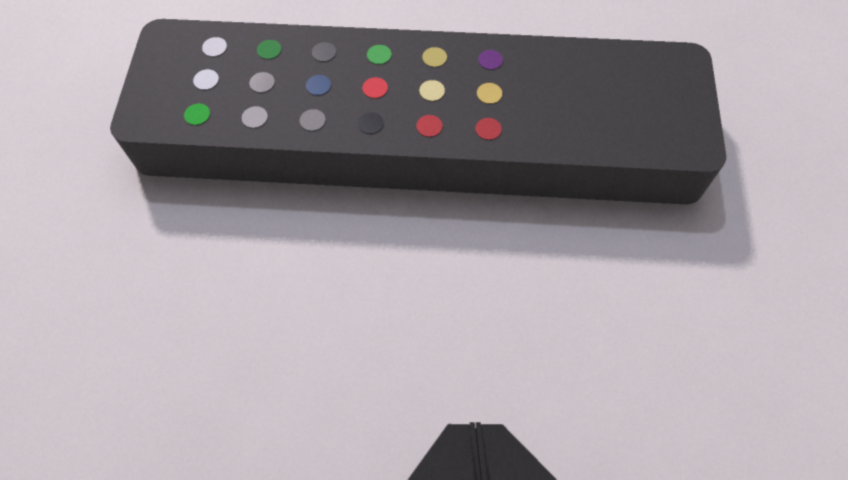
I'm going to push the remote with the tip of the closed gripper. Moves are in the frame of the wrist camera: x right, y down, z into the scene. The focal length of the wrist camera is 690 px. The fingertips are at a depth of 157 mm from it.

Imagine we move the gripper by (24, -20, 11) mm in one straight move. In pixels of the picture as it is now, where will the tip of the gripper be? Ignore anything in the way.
(568, 343)

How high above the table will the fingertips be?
10 mm

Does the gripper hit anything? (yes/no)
no
